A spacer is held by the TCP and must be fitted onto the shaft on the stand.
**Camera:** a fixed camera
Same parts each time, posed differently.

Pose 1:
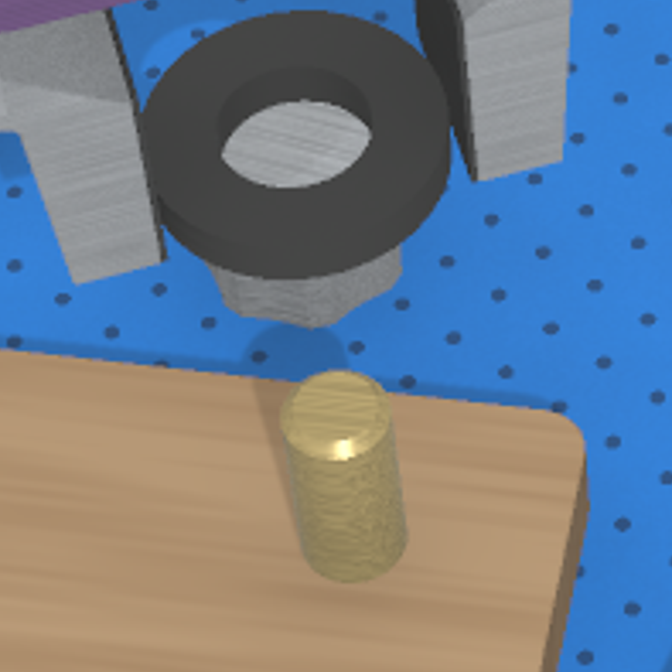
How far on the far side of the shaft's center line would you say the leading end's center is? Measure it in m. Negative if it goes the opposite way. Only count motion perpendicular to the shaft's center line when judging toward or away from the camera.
0.000
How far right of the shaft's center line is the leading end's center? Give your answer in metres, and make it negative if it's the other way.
0.000
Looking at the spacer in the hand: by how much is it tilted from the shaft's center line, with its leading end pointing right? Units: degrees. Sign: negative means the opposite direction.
0
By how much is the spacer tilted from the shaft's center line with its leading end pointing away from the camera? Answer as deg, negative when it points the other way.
0
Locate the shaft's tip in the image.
(334, 406)
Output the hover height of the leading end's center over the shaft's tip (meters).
0.041 m

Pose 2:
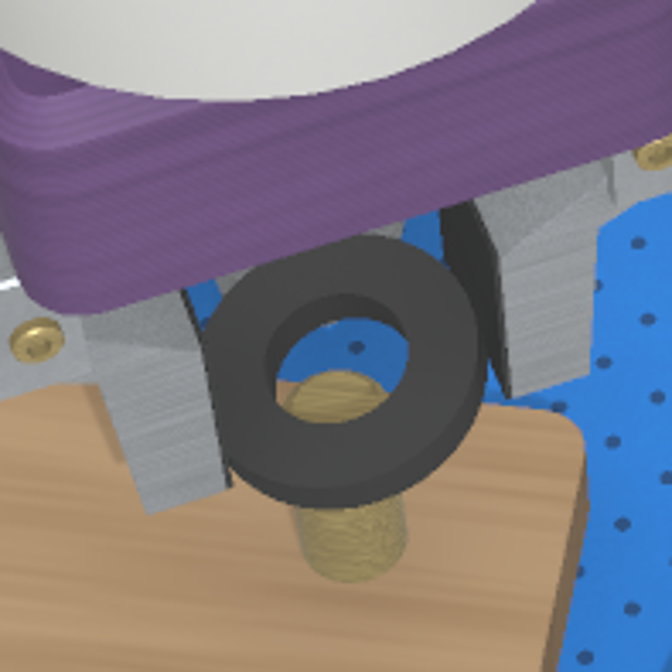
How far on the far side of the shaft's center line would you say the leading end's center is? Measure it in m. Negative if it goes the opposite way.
0.000
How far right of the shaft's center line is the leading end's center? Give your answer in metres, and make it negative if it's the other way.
0.002
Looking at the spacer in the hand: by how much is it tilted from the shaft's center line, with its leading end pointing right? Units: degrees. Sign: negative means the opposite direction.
9
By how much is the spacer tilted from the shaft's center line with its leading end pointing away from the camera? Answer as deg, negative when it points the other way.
6
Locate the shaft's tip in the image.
(334, 406)
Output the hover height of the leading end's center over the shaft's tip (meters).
0.004 m

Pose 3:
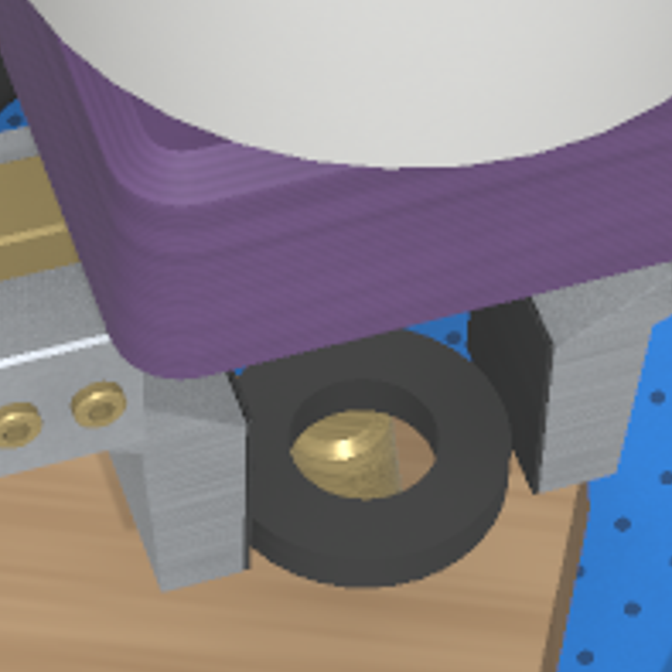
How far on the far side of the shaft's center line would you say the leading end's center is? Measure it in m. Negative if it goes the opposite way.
-0.012
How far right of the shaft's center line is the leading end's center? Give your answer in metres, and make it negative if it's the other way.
0.002
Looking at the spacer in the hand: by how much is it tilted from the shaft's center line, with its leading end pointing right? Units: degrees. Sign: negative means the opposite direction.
-7
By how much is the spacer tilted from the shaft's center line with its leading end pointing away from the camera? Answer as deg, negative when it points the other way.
-1
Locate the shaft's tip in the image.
(334, 406)
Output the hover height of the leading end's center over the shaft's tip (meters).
0.004 m

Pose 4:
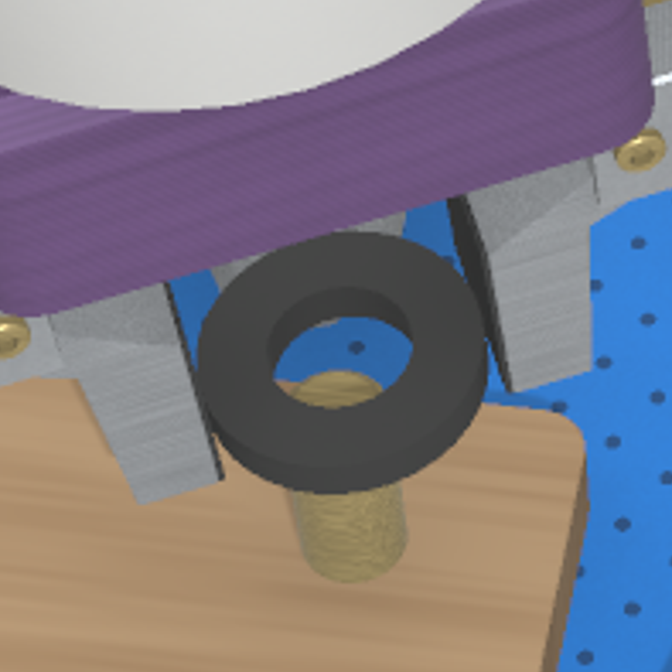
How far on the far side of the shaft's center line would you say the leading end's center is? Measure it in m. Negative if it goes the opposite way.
0.000
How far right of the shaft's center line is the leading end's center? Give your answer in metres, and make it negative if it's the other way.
0.002
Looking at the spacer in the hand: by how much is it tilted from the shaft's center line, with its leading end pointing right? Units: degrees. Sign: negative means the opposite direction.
3
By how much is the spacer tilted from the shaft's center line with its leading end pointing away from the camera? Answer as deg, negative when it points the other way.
0
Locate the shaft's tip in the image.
(334, 406)
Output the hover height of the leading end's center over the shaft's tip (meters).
0.005 m
